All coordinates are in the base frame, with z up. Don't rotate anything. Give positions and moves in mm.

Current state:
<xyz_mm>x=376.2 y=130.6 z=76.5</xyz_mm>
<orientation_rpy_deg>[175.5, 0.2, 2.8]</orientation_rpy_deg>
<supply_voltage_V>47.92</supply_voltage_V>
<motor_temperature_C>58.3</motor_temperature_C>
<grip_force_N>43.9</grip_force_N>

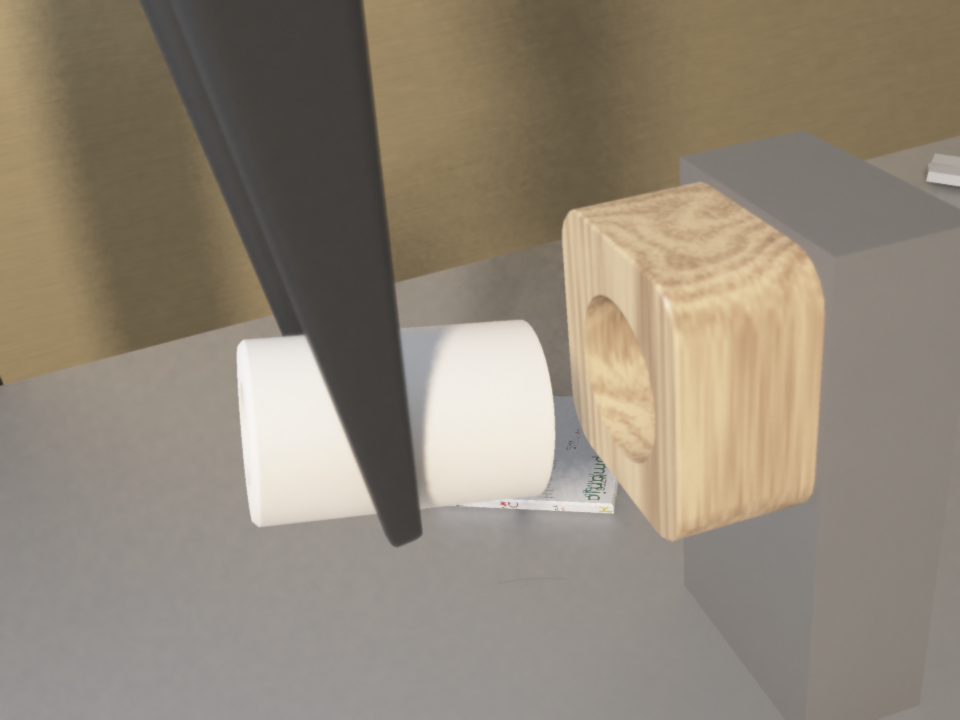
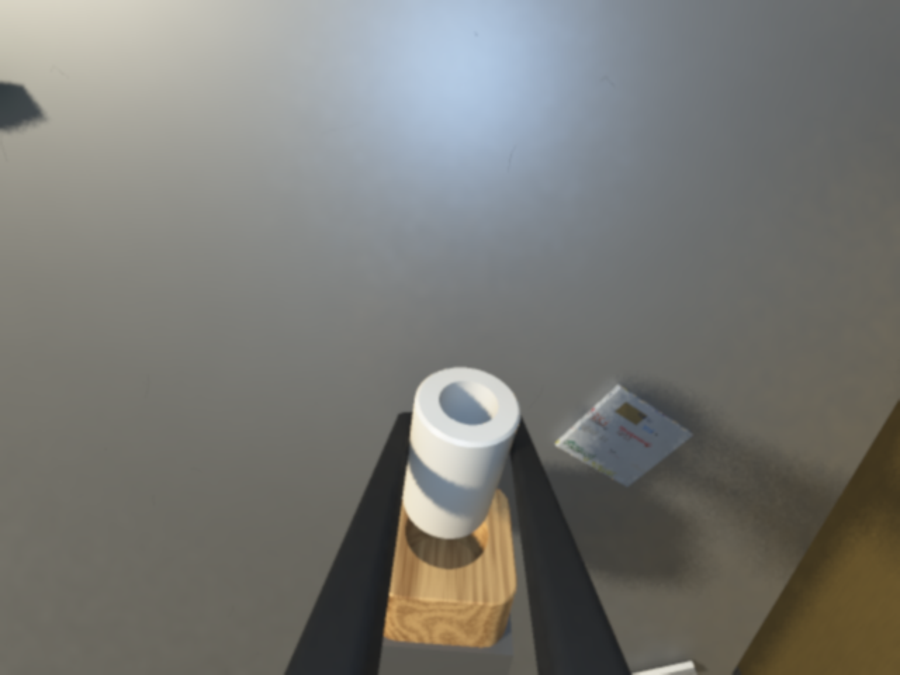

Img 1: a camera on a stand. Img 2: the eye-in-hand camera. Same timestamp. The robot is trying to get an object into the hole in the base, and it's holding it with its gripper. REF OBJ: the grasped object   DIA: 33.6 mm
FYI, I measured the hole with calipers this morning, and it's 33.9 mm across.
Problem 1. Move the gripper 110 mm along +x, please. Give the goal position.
x=486.2 y=130.6 z=76.5
